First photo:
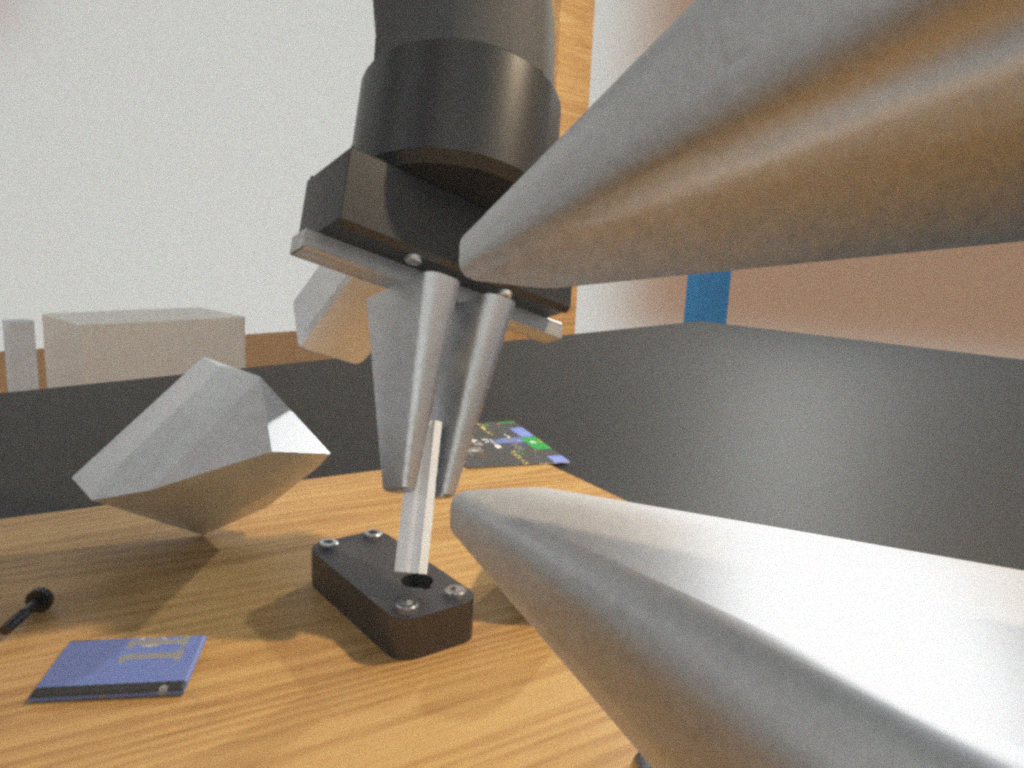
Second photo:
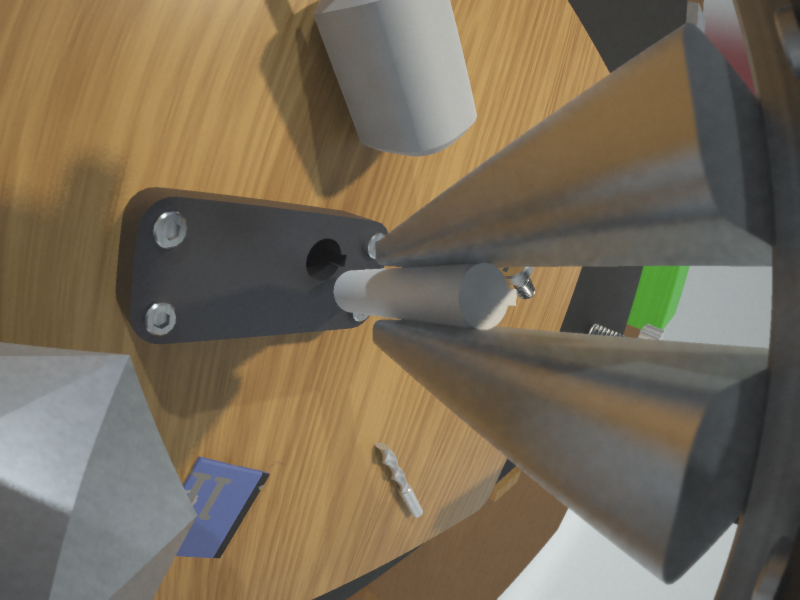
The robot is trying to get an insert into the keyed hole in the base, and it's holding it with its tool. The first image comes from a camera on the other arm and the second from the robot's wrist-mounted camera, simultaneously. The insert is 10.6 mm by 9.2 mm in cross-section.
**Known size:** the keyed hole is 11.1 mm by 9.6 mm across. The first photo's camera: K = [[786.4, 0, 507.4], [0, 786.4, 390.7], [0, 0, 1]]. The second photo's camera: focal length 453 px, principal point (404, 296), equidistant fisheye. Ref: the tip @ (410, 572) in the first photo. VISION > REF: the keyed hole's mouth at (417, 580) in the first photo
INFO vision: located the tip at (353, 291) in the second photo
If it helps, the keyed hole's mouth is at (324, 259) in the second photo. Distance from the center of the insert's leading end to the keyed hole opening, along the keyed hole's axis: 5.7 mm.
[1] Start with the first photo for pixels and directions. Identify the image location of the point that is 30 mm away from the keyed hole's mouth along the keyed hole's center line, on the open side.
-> (419, 482)
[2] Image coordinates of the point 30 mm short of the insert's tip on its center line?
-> (422, 467)
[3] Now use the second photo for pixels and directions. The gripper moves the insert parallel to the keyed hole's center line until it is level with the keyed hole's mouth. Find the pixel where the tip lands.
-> (336, 283)
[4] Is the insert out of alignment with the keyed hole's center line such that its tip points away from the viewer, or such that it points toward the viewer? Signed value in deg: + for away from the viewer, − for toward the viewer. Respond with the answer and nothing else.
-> 24
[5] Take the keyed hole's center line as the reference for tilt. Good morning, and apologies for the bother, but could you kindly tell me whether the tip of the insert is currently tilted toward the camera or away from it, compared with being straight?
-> Away
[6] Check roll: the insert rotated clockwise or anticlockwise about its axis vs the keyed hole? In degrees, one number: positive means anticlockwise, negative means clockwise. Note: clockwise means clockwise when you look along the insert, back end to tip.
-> 1
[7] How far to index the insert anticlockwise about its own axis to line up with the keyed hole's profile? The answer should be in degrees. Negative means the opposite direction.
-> -1
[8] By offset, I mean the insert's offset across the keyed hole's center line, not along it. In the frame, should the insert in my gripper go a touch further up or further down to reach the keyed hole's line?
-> up
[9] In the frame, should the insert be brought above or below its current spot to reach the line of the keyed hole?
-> Above
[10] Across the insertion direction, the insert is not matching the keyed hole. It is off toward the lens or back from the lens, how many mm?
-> Back from the lens, 6.5 mm.
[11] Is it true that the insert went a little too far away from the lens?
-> Yes
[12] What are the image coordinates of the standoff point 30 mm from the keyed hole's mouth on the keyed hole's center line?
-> (429, 308)
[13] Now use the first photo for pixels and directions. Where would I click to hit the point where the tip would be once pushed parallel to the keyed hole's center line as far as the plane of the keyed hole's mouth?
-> (410, 591)
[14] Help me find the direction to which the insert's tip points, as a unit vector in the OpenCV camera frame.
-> [-0.08, 0.97, -0.25]
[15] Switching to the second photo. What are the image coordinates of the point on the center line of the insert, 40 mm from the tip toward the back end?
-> (469, 295)
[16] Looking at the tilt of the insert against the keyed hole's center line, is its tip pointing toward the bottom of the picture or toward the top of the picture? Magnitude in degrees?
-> down, 10°
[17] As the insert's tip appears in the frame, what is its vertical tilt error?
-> Tip tilted down
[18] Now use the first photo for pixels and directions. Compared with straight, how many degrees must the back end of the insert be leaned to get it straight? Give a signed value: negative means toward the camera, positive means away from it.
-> -25°
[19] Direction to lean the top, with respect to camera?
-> Toward the camera.
